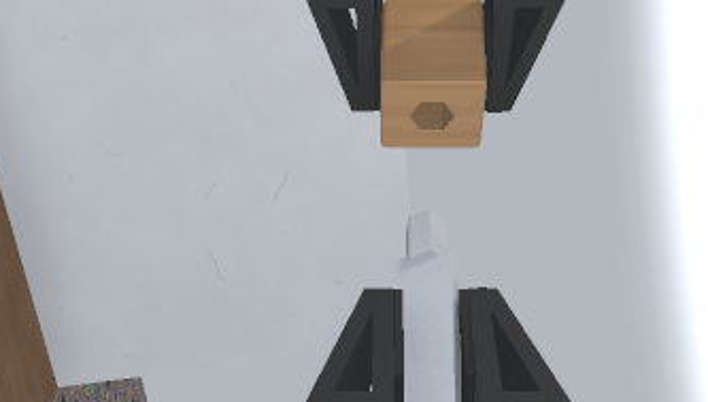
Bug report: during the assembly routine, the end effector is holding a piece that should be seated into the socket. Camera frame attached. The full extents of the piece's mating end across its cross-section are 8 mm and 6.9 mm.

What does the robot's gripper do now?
Tilt the piece's rear end 21° to the far side, pivoting on its leading end. Roll it 23° clockwise, as seen from its rear end. Shift the piece 1 mm right and 1 mm to the near side. Then push it straight in.

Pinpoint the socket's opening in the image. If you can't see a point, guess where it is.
[431, 117]

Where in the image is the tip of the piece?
[426, 226]

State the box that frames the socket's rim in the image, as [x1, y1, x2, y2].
[410, 103, 453, 130]

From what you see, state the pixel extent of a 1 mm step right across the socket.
5.1

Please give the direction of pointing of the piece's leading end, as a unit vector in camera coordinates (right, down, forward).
[0.04, -0.61, 0.80]

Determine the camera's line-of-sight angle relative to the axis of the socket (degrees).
47°

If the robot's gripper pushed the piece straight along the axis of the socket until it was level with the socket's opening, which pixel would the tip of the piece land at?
[425, 119]
